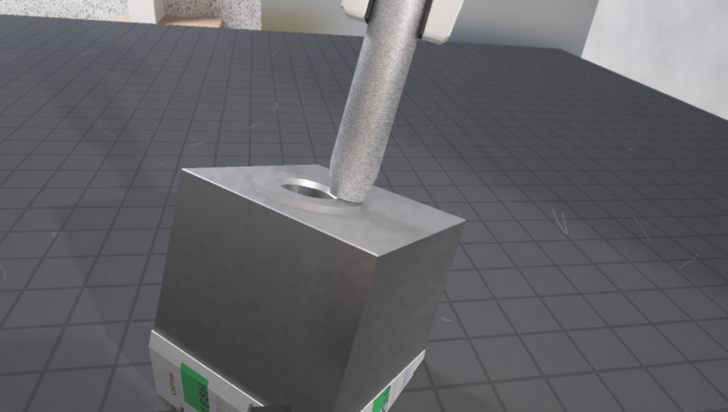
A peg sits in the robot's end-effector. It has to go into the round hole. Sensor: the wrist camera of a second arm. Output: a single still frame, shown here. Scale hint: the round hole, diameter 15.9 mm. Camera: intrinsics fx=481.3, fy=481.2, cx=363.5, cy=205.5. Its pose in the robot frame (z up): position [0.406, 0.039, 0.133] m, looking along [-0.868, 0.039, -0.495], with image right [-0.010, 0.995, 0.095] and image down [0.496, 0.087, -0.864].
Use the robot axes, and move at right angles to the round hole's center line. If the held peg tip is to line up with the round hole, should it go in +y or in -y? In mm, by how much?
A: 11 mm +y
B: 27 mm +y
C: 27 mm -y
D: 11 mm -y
D
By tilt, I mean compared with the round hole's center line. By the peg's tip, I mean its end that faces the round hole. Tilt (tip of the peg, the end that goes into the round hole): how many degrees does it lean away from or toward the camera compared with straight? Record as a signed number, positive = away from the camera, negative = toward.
-2°
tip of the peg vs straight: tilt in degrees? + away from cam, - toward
-2°
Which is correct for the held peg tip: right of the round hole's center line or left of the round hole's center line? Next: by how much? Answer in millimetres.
11 mm right
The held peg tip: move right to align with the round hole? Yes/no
No
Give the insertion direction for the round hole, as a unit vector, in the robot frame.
[0.26, -0.16, -0.95]
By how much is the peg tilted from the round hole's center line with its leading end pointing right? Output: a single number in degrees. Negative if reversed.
-1
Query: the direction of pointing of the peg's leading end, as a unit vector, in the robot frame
[0.30, -0.18, -0.94]
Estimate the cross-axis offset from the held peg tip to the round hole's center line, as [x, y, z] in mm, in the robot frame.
[-1.4, -10.8, 1.5]
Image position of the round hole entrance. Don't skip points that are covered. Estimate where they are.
(308, 187)
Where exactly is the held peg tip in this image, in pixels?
(346, 196)
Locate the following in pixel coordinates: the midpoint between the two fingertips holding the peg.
(393, 29)
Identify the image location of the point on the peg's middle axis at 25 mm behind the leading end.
(370, 111)
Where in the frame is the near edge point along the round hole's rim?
(305, 194)
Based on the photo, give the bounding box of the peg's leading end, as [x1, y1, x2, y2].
[329, 191, 362, 202]
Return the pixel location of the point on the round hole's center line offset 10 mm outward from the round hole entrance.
(316, 154)
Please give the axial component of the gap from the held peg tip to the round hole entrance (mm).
0
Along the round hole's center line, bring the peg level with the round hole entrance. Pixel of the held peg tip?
(345, 198)
